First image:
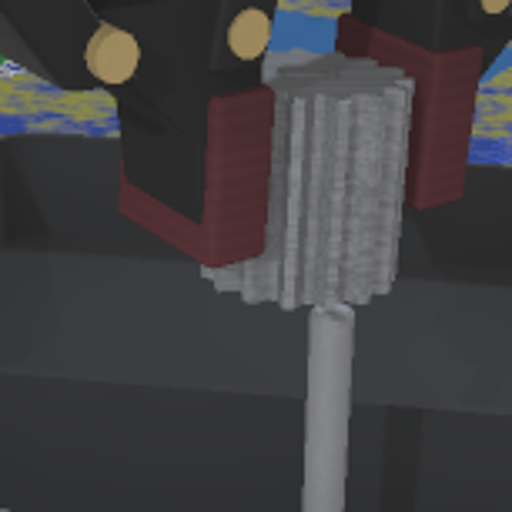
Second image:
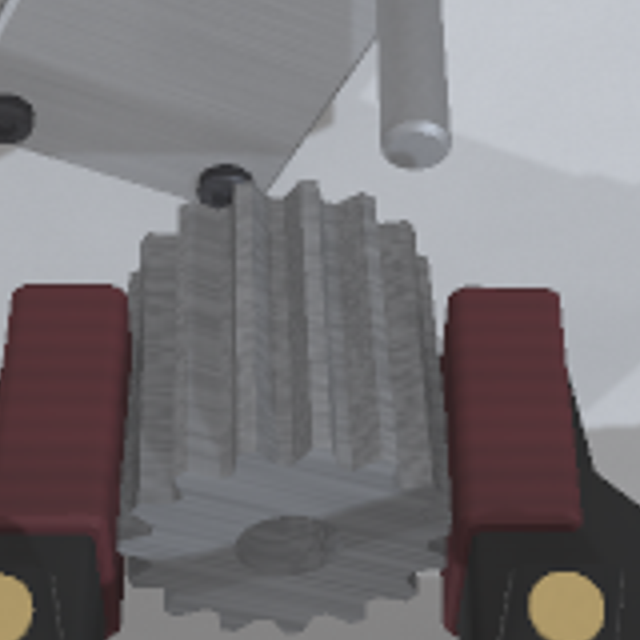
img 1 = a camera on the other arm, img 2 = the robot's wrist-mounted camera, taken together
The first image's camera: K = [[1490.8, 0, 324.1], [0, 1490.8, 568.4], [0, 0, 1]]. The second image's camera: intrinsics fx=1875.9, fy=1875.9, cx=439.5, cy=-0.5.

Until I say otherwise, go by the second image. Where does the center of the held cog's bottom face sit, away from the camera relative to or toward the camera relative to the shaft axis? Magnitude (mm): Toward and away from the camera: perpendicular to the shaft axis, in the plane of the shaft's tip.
away, 5 mm
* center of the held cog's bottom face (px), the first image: [297, 273]
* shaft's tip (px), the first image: [332, 308]
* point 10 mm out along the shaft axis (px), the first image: [336, 231]
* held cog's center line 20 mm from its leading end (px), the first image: [308, 96]
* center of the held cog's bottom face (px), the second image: [280, 280]
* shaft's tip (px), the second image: [416, 151]
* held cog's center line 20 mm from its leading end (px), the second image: [288, 513]
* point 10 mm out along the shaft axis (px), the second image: [421, 252]
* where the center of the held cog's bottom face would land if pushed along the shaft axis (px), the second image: [282, 193]
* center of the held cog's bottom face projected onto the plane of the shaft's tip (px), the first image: [295, 342]
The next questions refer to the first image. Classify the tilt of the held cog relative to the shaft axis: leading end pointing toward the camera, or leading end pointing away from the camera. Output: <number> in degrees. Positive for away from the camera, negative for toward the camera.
-1.9
